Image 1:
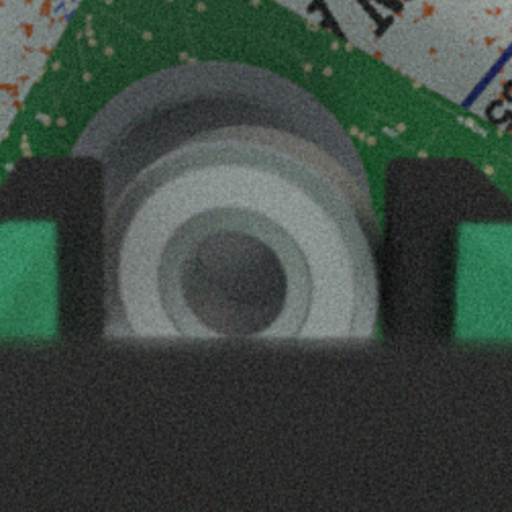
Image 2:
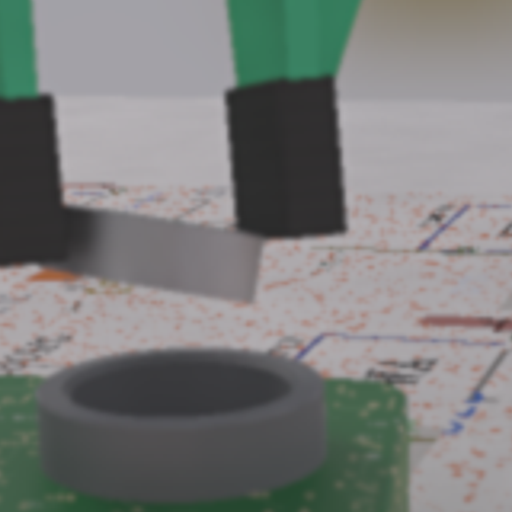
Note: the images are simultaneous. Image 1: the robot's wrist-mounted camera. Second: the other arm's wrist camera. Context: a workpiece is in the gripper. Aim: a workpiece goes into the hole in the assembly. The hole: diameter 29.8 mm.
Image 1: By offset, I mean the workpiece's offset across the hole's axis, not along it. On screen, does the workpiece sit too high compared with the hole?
No
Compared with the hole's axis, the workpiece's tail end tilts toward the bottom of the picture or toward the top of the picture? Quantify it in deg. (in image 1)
7 degrees down
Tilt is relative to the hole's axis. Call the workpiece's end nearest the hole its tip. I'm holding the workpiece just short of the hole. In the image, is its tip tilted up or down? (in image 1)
Up
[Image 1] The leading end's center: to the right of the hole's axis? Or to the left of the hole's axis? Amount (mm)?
3.5 mm right
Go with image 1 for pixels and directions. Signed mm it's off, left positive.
-3.5 mm
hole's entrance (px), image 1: (214, 220)
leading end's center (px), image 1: (250, 257)
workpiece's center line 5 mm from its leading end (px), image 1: (241, 271)
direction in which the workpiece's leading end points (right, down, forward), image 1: [0.25, -0.08, 0.96]
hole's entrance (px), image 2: (180, 383)
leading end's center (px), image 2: (146, 285)
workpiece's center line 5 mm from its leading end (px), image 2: (152, 248)
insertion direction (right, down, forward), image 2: [0.04, 0.97, 0.22]
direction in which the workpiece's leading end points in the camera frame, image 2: [-0.17, 0.99, 0.01]
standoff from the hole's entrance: 13.4 mm
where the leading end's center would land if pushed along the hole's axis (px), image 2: (150, 382)
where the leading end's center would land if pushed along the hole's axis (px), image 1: (243, 237)
